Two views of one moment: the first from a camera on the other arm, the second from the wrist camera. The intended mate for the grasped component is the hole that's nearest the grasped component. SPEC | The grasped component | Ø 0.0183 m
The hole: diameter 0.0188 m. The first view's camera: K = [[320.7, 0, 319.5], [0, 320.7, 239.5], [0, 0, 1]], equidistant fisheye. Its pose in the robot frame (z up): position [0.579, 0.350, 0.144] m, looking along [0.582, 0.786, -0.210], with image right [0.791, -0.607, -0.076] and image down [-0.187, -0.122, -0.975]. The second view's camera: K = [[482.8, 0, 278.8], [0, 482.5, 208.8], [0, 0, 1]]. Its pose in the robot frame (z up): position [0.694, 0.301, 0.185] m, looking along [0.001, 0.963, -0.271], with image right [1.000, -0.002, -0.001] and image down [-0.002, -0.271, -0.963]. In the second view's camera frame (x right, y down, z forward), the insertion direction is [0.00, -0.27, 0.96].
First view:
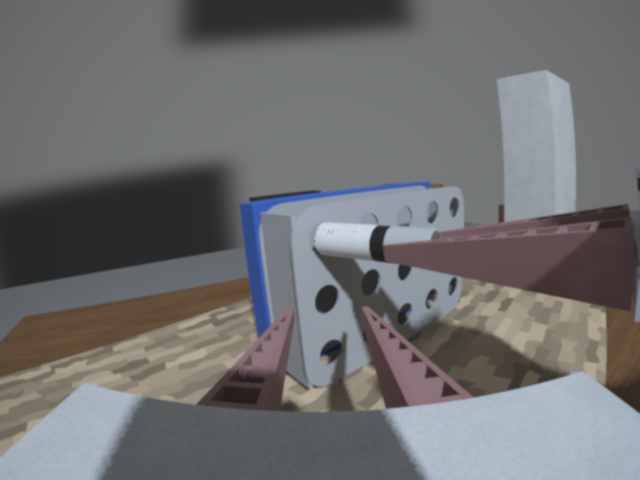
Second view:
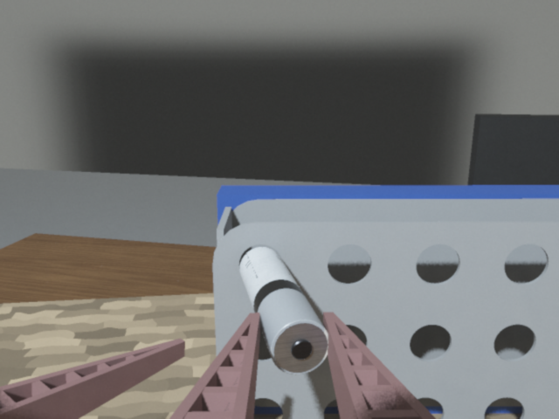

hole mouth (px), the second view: (261, 265)
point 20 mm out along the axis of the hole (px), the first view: (346, 242)
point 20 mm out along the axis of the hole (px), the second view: (259, 284)
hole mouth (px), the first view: (322, 238)
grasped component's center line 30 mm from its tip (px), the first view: (370, 242)
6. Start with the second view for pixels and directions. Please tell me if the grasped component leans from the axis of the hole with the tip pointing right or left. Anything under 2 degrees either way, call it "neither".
left
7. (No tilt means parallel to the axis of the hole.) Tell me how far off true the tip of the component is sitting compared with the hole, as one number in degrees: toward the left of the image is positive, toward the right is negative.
12.5°
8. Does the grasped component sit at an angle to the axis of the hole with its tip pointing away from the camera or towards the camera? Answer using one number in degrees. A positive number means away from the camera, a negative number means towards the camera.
1.6
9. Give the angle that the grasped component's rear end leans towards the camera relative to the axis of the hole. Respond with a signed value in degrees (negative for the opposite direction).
1.6
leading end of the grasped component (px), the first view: (324, 238)
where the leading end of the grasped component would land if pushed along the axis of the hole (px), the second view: (261, 265)
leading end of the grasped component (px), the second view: (260, 266)
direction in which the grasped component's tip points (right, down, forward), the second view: [-0.22, -0.26, 0.94]
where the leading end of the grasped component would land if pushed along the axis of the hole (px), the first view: (322, 238)
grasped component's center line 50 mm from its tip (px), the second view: (289, 323)
